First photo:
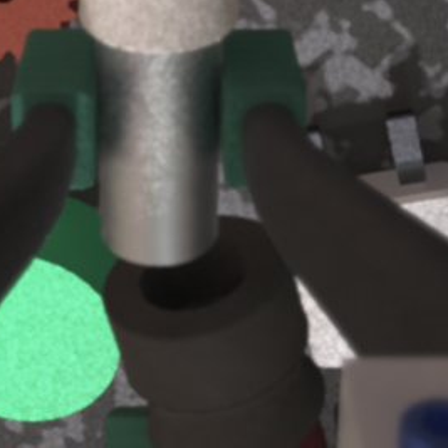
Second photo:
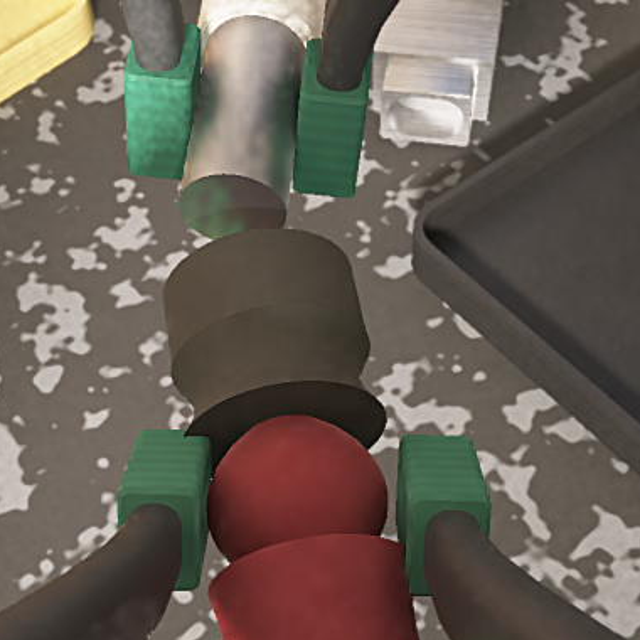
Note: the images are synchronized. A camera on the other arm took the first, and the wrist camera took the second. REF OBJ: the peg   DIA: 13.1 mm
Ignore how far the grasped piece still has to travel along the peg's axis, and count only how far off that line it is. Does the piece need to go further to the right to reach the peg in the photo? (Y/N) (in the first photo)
N
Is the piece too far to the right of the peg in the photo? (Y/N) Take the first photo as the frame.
Y
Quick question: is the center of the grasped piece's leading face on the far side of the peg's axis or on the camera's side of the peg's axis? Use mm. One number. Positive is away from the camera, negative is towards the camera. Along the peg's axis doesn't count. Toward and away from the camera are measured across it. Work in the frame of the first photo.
3.2
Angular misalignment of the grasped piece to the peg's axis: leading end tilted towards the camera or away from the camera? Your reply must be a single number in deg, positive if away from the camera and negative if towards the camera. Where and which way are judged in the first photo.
0
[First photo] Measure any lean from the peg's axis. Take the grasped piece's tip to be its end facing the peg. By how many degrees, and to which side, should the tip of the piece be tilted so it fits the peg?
15° to the right
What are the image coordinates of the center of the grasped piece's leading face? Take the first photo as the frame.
(194, 272)
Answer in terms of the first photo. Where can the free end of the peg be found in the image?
(159, 229)
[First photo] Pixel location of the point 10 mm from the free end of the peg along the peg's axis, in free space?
(159, 301)
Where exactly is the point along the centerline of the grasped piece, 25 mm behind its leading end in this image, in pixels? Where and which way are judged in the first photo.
(242, 428)
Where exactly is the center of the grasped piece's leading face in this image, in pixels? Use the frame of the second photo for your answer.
(257, 286)
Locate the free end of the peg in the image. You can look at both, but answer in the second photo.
(232, 210)
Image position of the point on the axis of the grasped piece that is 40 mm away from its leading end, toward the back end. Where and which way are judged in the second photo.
(314, 599)
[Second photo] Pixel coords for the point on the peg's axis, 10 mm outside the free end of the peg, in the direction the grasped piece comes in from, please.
(222, 277)
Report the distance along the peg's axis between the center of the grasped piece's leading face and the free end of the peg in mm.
8.4 mm
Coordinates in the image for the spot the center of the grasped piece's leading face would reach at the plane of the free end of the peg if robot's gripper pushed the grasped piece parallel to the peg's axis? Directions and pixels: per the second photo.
(265, 230)
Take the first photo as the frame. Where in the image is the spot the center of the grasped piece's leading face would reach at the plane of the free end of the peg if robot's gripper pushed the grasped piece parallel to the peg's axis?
(194, 213)
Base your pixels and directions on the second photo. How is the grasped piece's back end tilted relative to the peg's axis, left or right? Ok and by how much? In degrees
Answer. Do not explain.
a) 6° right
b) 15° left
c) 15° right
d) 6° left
c
